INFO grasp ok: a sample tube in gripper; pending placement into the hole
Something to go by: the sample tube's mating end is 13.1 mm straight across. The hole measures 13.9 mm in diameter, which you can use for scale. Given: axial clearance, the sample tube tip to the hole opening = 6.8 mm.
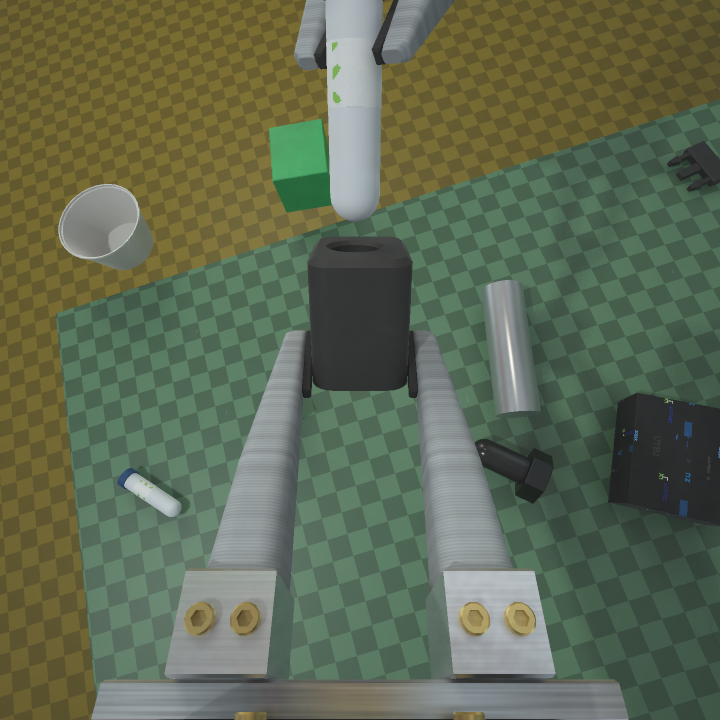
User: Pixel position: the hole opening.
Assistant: (355, 245)

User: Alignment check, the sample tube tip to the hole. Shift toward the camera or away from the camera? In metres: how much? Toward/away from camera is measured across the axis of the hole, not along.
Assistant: 0.0000 m

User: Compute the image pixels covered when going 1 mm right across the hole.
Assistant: 3.6

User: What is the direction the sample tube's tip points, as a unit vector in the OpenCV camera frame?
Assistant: [0.00, 0.90, 0.43]

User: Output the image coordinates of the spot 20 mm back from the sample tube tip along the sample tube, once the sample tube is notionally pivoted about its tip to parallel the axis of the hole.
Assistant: (354, 139)

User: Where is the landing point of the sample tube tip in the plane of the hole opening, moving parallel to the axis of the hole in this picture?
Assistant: (355, 245)

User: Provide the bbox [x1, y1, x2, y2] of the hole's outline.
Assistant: [330, 241, 380, 251]

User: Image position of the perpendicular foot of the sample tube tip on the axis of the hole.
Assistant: (355, 220)

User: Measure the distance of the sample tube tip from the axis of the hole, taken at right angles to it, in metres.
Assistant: 0.0000
